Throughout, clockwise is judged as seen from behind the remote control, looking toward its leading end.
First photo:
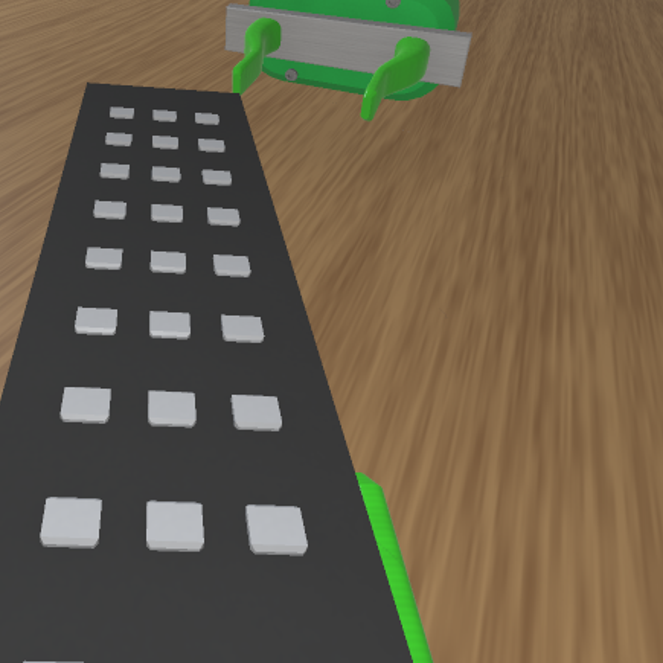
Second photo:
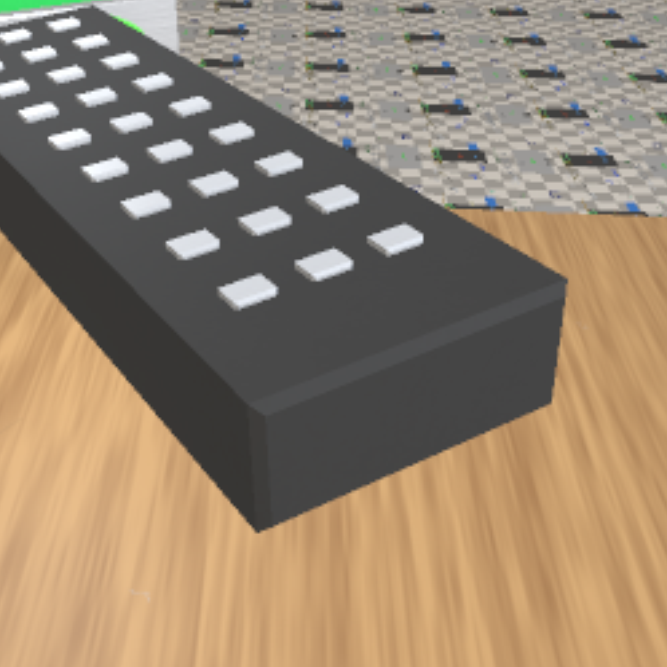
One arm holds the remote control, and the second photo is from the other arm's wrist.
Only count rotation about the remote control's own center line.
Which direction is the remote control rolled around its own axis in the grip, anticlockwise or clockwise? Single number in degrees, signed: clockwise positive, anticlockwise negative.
4.7
